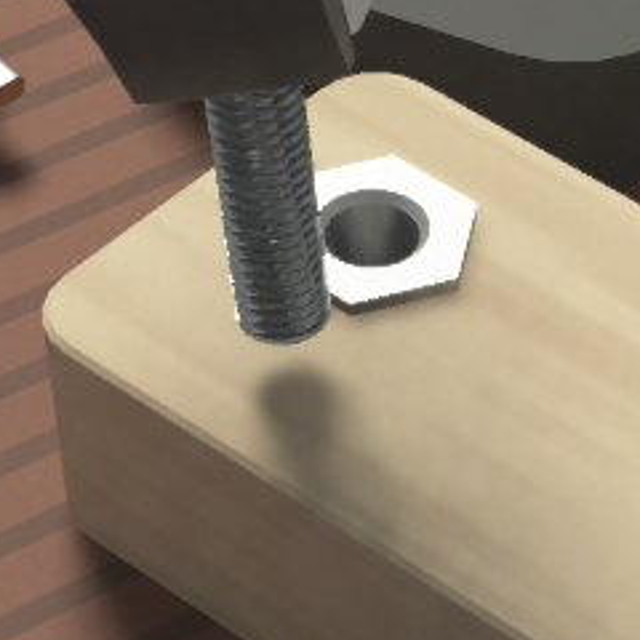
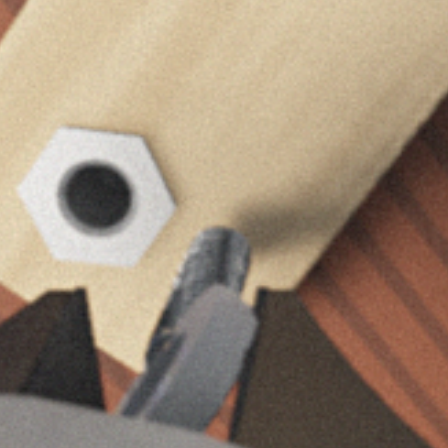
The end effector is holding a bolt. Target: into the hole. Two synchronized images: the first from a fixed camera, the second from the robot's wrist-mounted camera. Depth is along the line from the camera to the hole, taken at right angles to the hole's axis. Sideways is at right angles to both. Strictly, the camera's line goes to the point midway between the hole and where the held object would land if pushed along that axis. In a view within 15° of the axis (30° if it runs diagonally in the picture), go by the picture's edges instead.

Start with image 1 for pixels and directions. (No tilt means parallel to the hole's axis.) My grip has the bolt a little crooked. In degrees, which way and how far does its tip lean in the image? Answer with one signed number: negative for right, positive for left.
-4°
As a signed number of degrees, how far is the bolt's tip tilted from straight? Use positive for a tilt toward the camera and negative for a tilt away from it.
+4°
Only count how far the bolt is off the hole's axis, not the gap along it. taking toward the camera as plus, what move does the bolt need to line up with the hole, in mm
-14.6 mm
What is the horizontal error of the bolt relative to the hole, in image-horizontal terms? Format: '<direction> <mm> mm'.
left 7.7 mm
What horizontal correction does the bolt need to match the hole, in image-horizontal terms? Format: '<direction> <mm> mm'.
right 7.7 mm
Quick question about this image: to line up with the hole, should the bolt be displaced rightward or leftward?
It should be displaced rightward.
